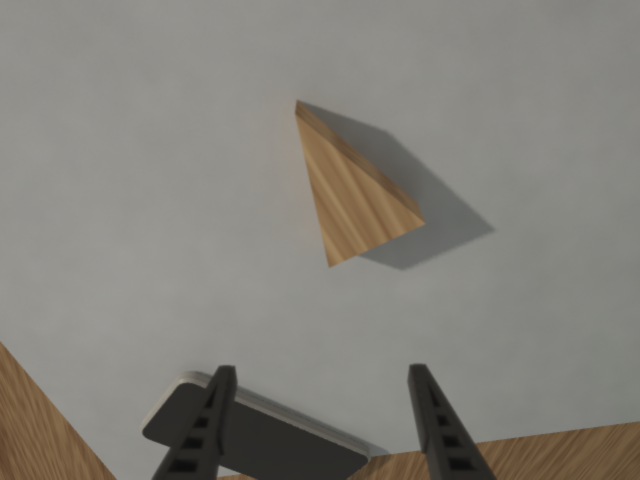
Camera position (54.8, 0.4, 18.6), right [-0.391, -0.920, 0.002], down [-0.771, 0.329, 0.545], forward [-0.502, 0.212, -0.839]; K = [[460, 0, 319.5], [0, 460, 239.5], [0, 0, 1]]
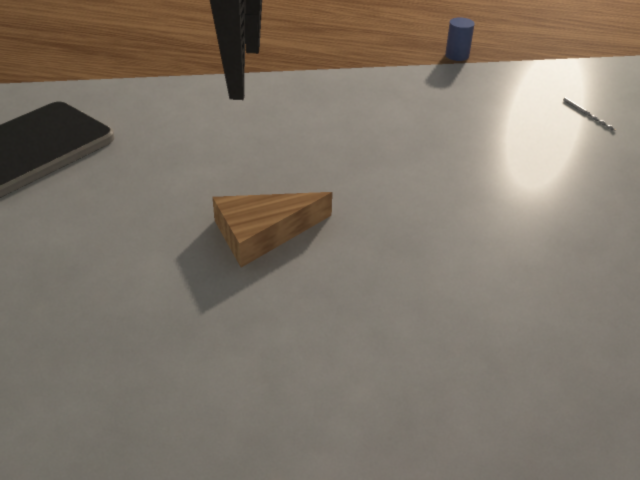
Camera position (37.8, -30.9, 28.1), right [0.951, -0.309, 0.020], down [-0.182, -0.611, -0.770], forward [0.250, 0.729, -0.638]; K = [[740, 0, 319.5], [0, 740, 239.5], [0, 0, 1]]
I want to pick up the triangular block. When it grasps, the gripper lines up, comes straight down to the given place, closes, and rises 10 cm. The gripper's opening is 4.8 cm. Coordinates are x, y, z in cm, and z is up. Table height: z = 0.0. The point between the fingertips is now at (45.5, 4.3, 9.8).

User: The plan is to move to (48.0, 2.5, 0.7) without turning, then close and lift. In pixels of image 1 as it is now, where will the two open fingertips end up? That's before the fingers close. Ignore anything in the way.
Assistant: (279, 148) and (395, 147)

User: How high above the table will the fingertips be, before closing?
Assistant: 0.7 cm

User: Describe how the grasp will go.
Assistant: It's held firmly, and lifts cleanly.
